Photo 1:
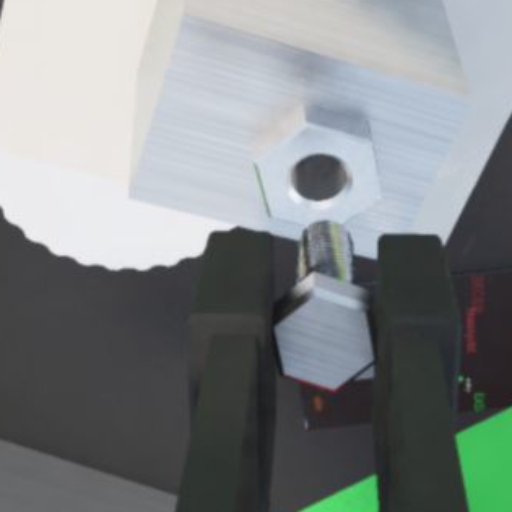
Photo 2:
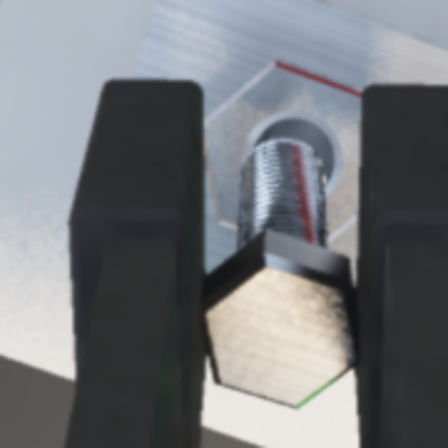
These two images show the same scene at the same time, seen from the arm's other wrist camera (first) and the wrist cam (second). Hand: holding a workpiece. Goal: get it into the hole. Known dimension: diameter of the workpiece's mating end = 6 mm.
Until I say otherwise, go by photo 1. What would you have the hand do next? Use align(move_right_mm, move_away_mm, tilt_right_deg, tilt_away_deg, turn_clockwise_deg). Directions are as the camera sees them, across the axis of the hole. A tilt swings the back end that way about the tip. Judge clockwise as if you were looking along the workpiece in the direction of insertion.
align(0.1, 0.1, 3, 18, 0)
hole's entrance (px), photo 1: (319, 181)
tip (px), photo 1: (325, 244)
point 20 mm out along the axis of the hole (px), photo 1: (332, 293)
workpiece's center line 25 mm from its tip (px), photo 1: (324, 341)
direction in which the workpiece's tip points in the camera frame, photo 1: [-0.08, -0.44, 0.89]
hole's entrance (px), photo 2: (292, 160)
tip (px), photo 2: (282, 174)
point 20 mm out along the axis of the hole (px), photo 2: (271, 184)
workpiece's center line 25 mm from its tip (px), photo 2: (281, 334)
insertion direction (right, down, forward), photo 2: [-0.02, -0.15, 0.99]
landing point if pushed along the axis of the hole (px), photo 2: (294, 160)
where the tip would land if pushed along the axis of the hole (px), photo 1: (318, 181)
